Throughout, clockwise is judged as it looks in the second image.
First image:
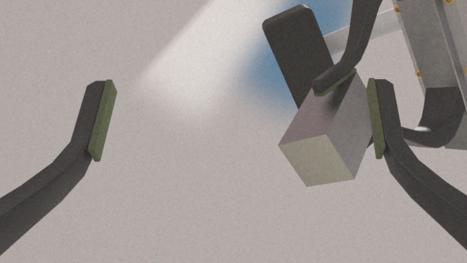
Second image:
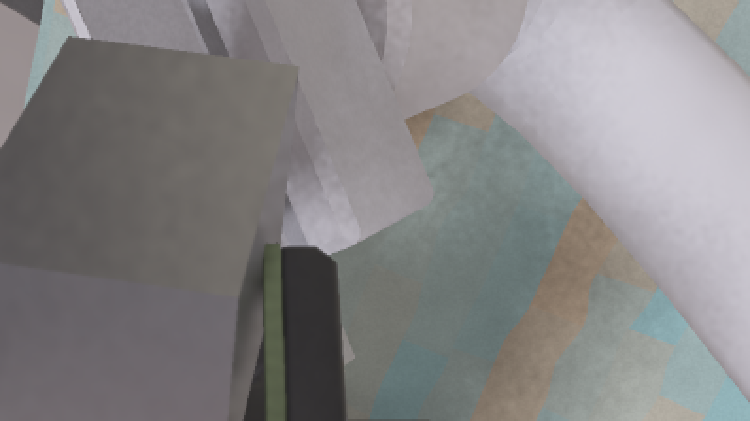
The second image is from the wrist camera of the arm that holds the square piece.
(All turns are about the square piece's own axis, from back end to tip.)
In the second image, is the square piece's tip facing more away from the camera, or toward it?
Away

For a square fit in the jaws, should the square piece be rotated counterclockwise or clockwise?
Counterclockwise

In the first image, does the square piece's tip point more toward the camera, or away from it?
Toward
